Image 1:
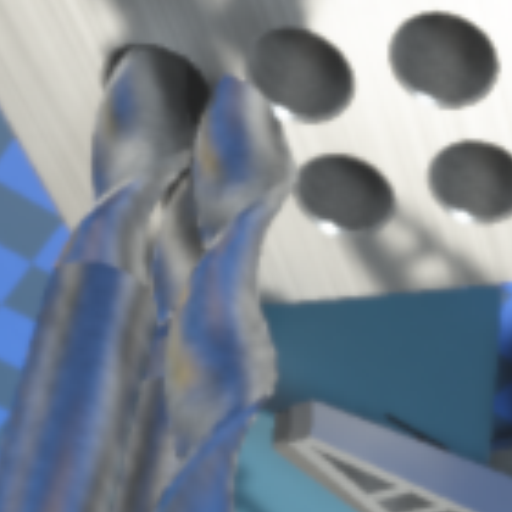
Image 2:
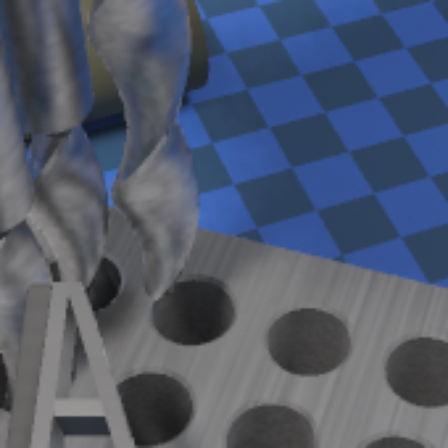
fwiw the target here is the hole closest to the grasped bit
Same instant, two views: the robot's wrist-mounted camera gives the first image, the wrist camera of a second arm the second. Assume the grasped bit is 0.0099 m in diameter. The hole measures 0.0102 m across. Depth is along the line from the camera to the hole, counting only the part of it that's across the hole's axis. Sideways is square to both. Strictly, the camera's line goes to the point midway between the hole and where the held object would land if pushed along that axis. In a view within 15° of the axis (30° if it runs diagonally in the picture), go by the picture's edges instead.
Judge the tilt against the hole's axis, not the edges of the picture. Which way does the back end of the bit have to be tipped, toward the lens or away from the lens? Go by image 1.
Toward the lens

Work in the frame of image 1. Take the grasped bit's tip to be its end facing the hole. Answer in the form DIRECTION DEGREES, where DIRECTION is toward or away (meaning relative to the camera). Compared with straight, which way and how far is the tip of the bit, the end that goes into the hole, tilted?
toward 2

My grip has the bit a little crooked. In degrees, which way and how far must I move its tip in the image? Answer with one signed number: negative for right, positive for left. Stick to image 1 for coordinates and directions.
-3°

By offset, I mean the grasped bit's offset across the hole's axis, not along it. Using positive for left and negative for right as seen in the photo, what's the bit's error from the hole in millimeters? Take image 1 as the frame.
+4 mm

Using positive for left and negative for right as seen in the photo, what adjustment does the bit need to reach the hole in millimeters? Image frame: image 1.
-4 mm
